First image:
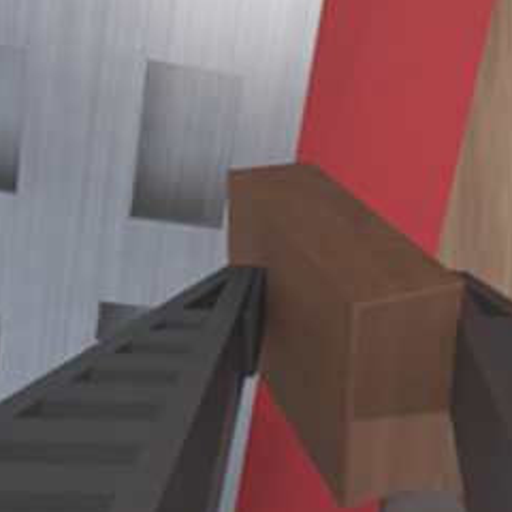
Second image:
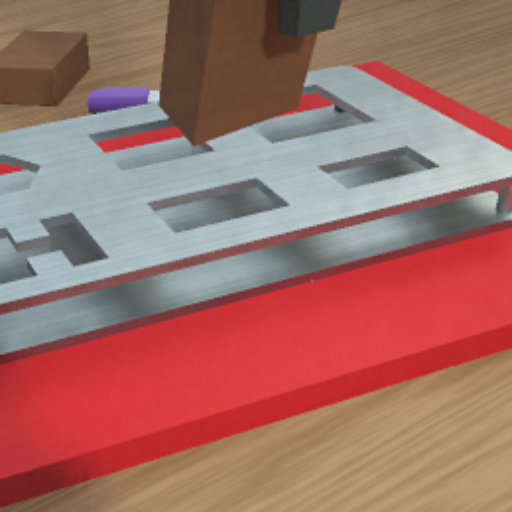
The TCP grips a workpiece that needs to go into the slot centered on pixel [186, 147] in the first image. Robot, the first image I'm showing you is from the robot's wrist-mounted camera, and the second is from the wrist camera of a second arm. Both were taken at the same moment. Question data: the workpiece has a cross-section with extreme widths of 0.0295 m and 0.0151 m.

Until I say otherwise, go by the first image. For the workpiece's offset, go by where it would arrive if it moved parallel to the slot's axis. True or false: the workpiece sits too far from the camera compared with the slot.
True
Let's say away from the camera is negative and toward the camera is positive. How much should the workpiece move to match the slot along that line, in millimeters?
+6.3 mm
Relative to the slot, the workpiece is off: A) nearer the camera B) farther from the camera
B
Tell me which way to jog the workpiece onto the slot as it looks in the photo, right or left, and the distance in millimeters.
Left, 17.8 millimeters
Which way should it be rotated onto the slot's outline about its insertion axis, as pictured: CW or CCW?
CW
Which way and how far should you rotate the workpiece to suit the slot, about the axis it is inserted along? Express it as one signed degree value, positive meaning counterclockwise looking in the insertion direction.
-8.8°
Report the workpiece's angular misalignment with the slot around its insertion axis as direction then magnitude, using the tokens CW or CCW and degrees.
CCW 8.8
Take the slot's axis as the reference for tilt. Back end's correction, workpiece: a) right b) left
b
